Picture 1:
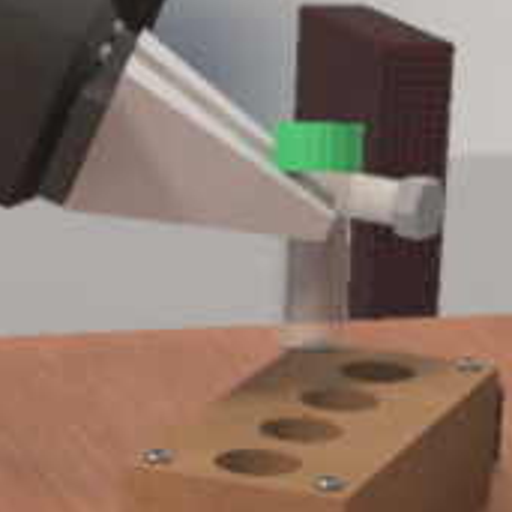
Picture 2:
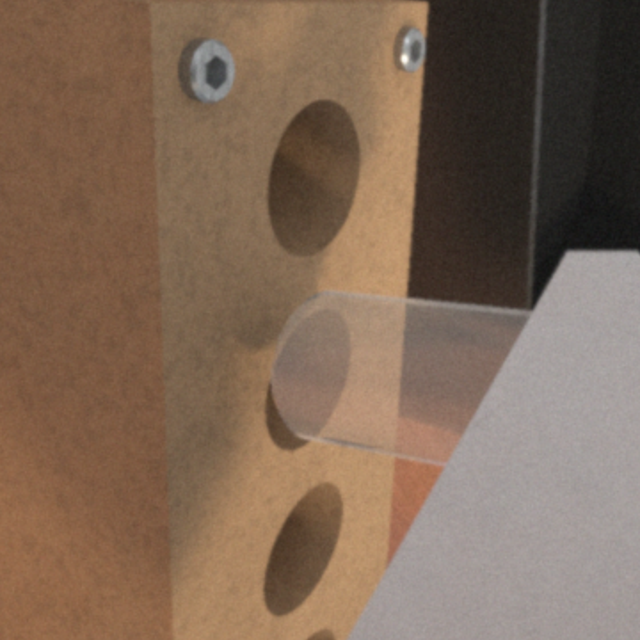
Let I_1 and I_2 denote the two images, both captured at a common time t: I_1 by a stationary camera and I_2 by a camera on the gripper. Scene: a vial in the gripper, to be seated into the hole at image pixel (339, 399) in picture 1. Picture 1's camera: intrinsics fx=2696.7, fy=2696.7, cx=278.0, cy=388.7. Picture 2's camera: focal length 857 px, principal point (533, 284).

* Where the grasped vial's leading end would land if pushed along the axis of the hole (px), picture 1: (308, 383)
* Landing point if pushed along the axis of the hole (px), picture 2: (256, 345)
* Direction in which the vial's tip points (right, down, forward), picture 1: [-0.04, 1.00, 0.09]
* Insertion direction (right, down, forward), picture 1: [-0.04, 0.96, 0.28]
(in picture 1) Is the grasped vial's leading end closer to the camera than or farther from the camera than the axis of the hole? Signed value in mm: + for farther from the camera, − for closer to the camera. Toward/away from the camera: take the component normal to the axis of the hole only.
12
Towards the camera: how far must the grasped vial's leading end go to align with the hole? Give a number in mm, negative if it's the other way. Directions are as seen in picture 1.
12
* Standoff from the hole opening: 8 mm
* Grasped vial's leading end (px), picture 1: (310, 350)
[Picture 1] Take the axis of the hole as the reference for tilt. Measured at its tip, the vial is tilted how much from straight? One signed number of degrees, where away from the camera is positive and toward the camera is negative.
-11°
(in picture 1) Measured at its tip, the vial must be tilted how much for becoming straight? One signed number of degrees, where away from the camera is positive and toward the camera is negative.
+11°
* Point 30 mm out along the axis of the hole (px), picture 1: (346, 264)
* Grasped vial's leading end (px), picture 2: (317, 363)
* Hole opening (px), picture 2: (311, 379)
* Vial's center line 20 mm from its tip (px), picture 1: (313, 258)
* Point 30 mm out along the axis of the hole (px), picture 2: (542, 451)
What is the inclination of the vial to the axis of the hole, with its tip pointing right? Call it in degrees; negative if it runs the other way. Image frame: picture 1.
1
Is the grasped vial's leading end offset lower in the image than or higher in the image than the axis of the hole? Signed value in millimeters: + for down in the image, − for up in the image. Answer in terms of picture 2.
-2
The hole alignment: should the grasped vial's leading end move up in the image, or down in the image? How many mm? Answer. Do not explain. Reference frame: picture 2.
2 mm down
